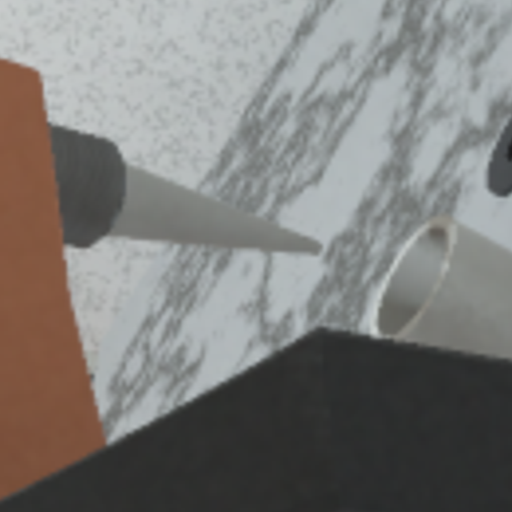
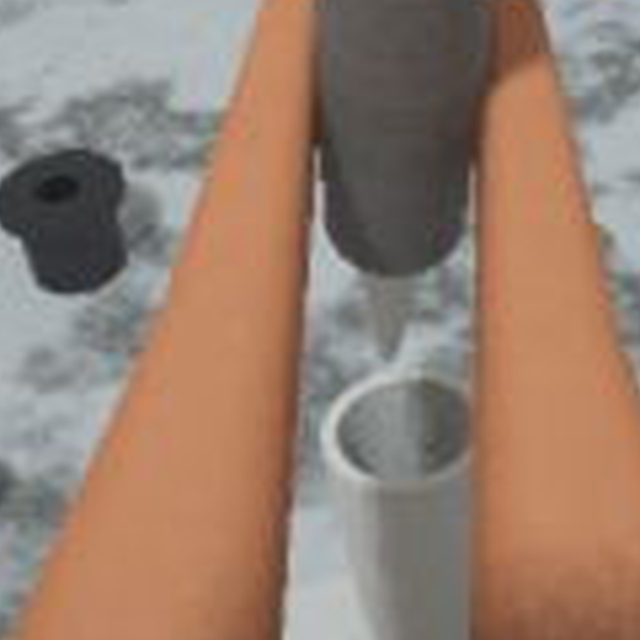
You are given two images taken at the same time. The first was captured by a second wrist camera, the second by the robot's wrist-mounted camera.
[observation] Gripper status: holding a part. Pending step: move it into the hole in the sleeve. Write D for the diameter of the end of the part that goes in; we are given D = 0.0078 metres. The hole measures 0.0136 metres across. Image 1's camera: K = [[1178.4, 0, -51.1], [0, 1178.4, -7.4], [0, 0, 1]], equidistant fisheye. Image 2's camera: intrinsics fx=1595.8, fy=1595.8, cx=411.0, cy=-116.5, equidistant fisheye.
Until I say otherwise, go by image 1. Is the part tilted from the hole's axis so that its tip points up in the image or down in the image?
up

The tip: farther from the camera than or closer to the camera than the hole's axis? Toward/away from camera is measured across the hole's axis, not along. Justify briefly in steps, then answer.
Image 1: tip at [317, 248], hole at [411, 281]
Image 2: tip at [388, 354], hole at [406, 427]
Let g be the gap along the axis, d the offset away from image 1's camera, and s the offset downward in image 1
s ≈ 1.6 mm
In image 1 it looks 10.7 mm out along the axis: 0.93 g + 0.36 d = 10.7
In image 2 it looks -0.4 mm across the axis (right is positive): -0.62 d - 0.78 s = -0.4
Solving: g = 12.0 mm, d = -1.4 mm
Final answer: closer

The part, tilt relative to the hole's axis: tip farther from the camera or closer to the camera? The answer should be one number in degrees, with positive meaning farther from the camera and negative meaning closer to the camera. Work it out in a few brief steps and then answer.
If it were straight, the part would be seen about 74° from end-on
It's seen about 52° from end-on
Its back end leans 74 - 52 = 22° closer to the camera, so its tip points farther from the camera
Final answer: +22
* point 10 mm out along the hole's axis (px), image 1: [336, 241]
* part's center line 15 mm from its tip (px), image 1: [203, 221]
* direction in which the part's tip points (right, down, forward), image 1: [0.91, 0.29, 0.30]
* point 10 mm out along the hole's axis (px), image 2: [392, 353]
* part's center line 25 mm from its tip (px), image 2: [393, 230]
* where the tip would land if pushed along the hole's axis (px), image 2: [404, 443]
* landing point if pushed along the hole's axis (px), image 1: [408, 296]

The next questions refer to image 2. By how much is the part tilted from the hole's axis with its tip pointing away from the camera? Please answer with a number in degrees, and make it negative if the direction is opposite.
+25

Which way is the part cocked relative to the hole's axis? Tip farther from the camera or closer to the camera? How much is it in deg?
25° farther
